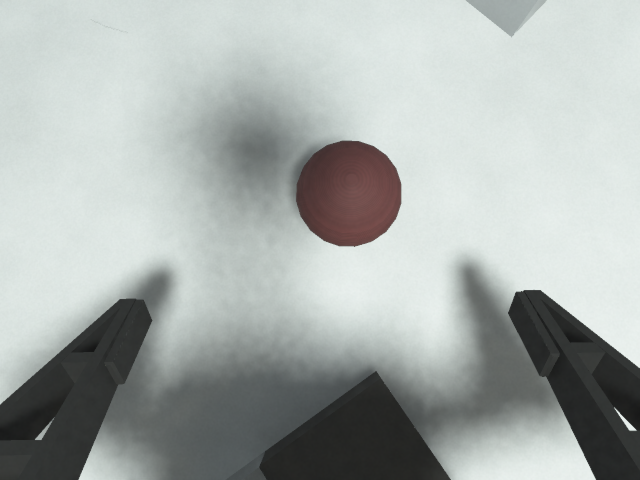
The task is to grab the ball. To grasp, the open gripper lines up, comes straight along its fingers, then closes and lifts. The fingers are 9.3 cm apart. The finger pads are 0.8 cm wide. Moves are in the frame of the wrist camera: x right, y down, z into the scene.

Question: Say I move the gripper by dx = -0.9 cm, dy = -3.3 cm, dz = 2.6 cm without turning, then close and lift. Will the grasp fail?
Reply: No.

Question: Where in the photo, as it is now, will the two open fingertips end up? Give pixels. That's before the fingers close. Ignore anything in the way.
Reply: (155, 193) and (444, 185)

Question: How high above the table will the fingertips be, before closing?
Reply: 1.6 cm

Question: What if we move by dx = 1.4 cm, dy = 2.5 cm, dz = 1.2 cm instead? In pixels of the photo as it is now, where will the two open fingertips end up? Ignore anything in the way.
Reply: (214, 390) and (539, 384)

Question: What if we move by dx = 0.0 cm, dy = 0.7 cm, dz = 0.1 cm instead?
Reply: (151, 333) and (508, 326)
